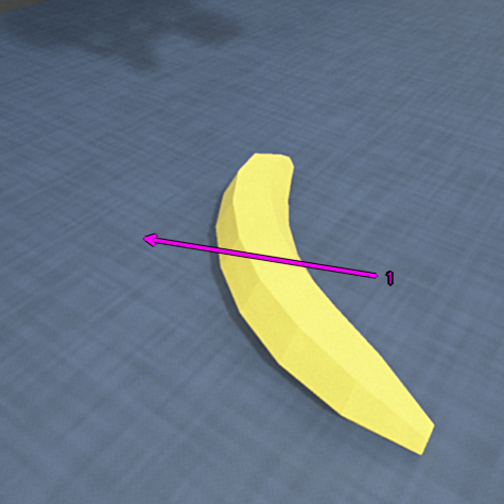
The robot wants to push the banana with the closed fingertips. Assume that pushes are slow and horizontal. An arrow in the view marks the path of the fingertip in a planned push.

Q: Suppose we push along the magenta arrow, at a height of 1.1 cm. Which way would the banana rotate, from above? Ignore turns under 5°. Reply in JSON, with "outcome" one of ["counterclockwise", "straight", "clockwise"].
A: {"outcome": "clockwise"}
